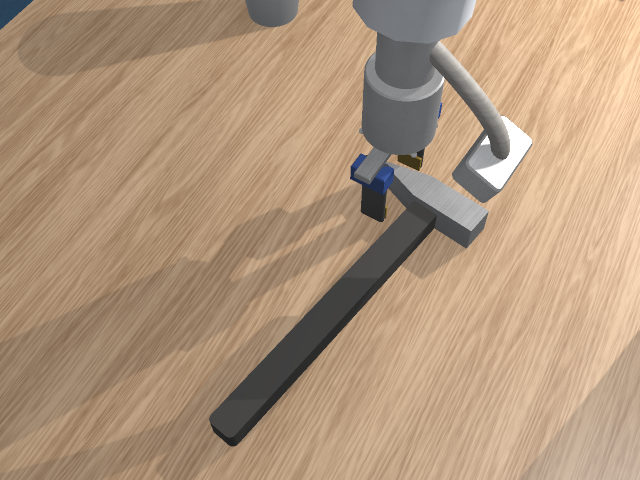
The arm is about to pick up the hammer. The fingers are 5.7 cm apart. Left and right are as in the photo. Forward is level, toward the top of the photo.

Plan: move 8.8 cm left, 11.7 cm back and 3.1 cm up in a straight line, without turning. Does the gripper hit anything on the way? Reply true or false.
true
